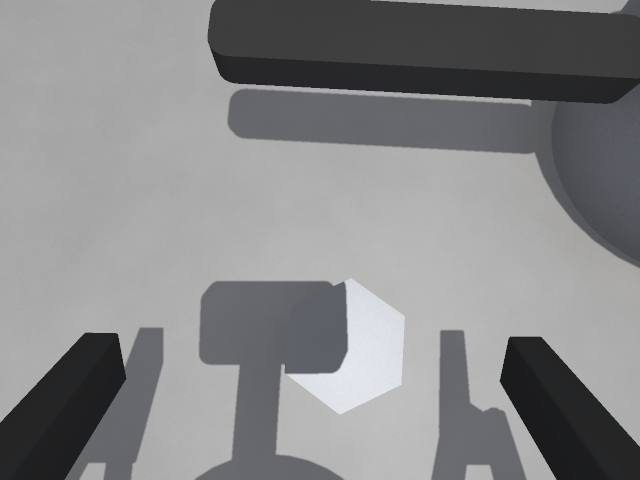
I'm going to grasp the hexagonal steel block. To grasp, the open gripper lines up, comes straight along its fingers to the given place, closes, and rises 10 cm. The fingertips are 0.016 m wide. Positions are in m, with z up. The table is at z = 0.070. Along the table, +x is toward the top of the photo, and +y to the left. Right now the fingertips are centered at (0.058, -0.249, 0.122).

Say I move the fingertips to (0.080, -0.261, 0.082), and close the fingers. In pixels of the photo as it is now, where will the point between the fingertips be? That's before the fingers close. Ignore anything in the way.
(345, 294)

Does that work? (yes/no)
yes

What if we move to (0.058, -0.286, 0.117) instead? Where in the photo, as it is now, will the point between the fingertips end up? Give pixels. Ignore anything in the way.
(442, 357)

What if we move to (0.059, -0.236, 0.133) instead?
(264, 357)

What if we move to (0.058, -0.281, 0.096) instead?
(409, 355)

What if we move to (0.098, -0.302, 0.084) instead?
(452, 248)

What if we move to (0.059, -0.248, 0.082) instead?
(311, 351)

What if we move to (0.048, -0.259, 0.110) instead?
(349, 390)

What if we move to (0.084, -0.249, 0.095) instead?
(314, 278)
